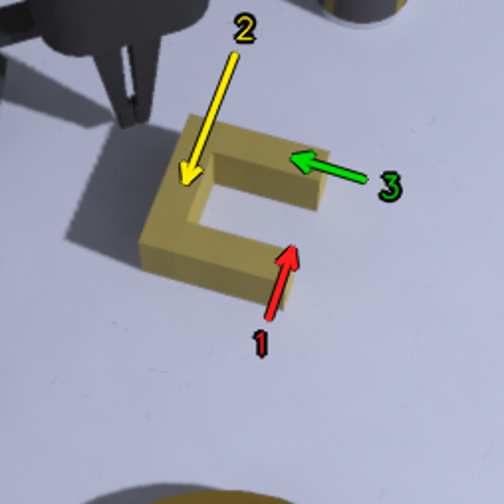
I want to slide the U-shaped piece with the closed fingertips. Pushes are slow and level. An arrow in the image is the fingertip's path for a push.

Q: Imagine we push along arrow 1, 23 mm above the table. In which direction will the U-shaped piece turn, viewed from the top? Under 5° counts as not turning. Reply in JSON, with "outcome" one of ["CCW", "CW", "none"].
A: {"outcome": "CCW"}
